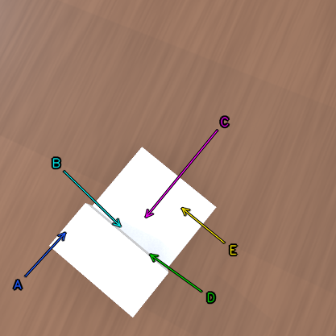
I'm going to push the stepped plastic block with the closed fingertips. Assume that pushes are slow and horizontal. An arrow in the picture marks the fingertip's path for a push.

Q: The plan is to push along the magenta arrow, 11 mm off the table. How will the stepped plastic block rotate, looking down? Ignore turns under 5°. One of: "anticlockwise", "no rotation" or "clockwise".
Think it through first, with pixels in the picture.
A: The push goes from (217, 130) to (146, 216).
In the picture, it goes mostly down.
The center of mass is at (128, 237).
The push's line passes through the center of mass.
Pushing down, through the center of mass, slides it with almost no turn.
Answer: no rotation
